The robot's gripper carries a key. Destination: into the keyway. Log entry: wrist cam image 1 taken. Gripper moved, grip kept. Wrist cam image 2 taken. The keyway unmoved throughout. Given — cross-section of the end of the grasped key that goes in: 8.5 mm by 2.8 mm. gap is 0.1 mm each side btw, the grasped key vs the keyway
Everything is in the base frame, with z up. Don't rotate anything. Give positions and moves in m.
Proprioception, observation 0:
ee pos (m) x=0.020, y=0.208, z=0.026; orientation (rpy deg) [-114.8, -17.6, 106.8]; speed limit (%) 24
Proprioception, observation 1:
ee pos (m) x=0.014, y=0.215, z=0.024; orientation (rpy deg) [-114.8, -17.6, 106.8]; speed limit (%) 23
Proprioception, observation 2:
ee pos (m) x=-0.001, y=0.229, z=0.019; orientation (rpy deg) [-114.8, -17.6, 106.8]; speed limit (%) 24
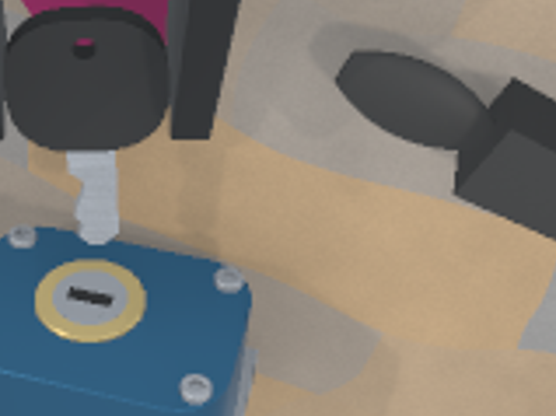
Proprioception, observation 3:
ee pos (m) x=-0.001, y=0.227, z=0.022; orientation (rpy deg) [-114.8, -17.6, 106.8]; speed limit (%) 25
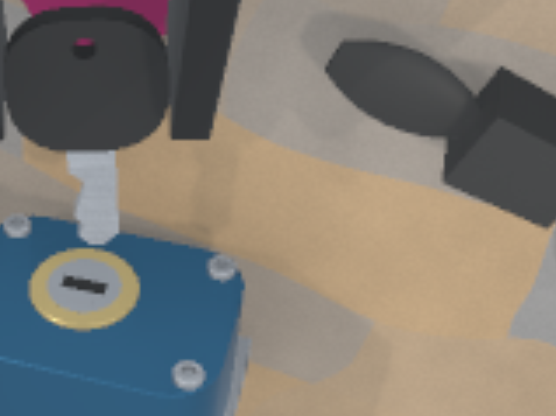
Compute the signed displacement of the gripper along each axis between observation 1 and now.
x=-0.015, y=0.012, z=-0.002
